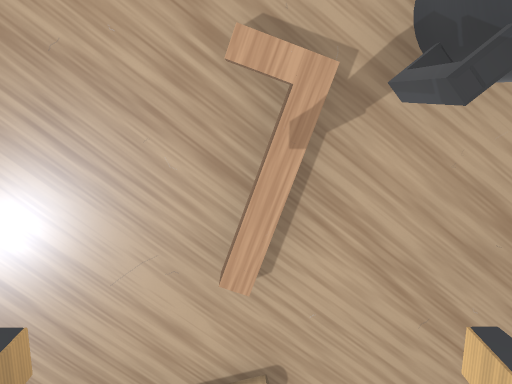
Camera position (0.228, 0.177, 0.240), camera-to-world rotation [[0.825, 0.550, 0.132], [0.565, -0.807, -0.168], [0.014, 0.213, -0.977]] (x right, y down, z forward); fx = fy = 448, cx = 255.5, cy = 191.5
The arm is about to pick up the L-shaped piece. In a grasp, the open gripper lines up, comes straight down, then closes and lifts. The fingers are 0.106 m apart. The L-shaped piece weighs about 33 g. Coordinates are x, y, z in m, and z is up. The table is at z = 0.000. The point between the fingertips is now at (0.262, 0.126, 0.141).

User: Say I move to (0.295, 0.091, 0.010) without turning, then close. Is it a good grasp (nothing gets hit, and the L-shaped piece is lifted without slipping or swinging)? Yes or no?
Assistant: No
